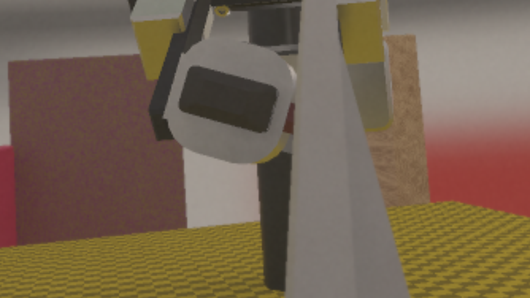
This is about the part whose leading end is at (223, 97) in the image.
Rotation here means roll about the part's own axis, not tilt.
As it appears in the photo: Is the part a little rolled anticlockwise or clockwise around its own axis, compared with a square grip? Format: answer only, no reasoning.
Clockwise
